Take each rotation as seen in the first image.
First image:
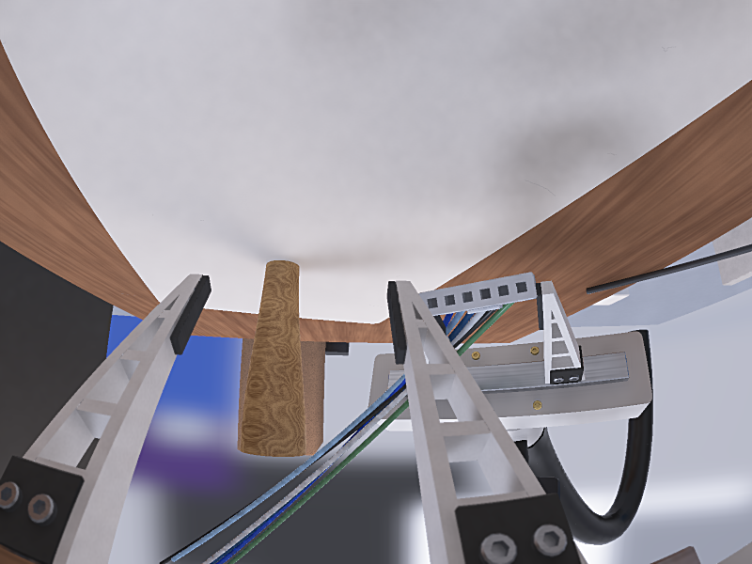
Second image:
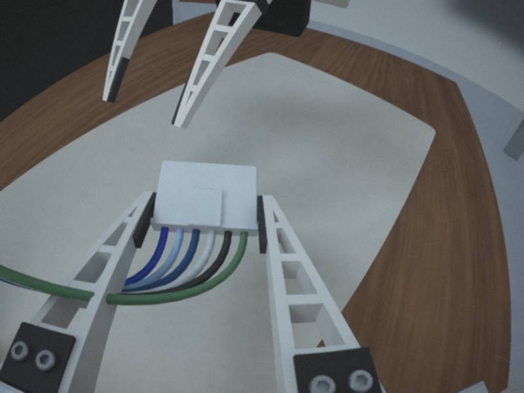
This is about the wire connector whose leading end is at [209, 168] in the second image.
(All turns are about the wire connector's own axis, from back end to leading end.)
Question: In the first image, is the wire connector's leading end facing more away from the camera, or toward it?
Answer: toward
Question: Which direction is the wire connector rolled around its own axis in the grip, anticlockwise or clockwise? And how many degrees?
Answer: 4° anticlockwise
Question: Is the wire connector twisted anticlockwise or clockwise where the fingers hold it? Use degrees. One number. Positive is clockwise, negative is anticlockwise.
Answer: -4
